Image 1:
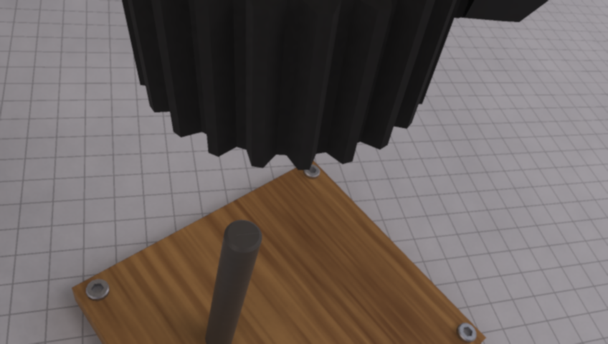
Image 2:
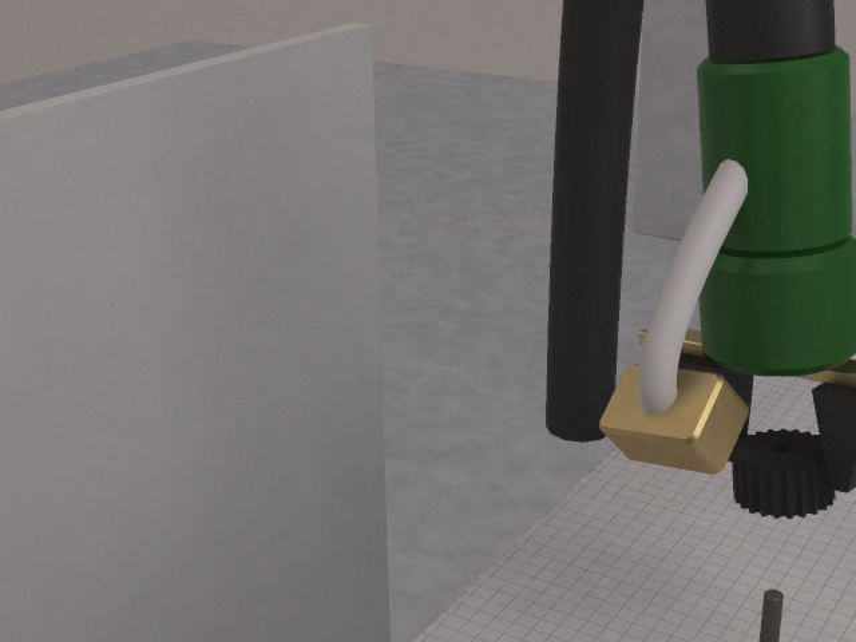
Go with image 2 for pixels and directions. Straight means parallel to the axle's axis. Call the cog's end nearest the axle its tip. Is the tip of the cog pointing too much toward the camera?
Yes
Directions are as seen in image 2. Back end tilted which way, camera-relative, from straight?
Away from the camera.
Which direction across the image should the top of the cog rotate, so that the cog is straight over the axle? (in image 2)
Right
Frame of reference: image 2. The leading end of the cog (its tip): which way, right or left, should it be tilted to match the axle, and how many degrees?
Left, 6.9°
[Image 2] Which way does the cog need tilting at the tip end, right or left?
Left
